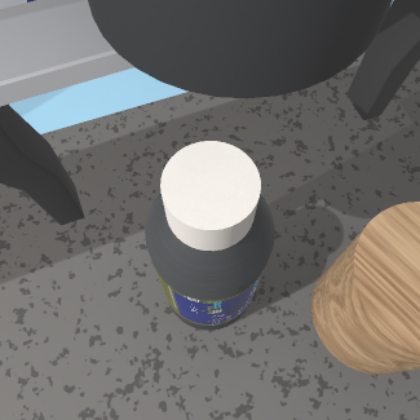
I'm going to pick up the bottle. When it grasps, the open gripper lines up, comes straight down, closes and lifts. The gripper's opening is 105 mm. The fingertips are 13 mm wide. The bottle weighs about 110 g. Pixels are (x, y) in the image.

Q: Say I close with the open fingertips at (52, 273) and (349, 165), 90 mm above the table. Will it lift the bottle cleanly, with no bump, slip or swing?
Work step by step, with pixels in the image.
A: Way in: clear.
The fingers overlap it by 25 mm from their tips.
Width at the pads: 33 mm
Once gripped, the pads press on it about 30° from head-on.
Weight: about 110 g
Center of mass: (209, 255), 1 mm horizontally from the middle of where it's gripped
The pads can hold that.
Answer: Yes.
